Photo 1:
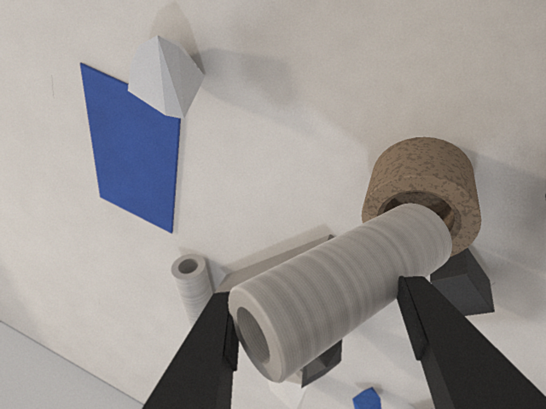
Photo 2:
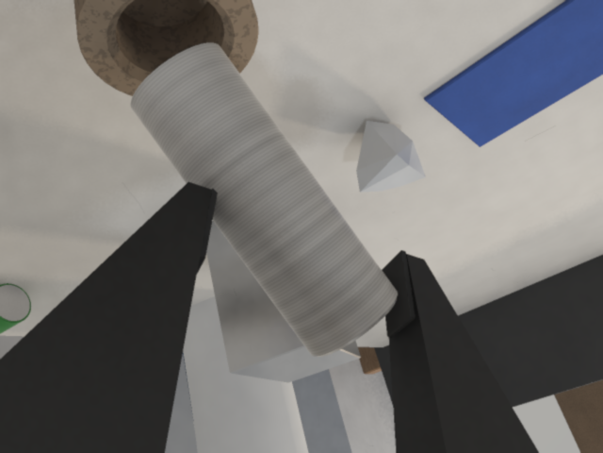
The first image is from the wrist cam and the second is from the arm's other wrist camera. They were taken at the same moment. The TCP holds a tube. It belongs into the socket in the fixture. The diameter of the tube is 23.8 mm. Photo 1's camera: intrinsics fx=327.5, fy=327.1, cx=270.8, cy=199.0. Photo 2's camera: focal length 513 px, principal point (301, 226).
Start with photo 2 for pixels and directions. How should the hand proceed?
Swing the tube's rear end 24 degrees left and 23 degrees toward the camera, pivoting on its leading end. Shift the tube 0.7 mm right and 1.5 mm toward the camera. Then push it straight in.
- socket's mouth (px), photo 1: (417, 222)
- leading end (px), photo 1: (416, 236)
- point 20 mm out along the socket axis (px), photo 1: (414, 260)
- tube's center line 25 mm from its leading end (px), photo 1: (369, 265)
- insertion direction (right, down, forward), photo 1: [0.37, -0.57, 0.73]
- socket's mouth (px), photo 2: (172, 42)
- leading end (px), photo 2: (177, 79)
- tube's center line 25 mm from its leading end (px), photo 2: (243, 171)
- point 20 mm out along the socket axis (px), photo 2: (186, 109)
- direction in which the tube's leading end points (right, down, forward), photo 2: [-0.59, -0.81, -0.02]
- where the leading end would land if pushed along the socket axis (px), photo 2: (170, 47)
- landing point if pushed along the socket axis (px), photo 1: (417, 218)

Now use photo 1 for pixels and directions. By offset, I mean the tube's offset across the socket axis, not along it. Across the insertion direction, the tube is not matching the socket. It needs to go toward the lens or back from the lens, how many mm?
Back from the lens, 1.6 mm.

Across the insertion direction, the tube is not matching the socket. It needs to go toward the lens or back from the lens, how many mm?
Back from the lens, 1.6 mm.

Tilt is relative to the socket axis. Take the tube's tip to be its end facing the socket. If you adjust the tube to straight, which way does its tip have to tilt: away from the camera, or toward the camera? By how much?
Toward the camera, 14 degrees
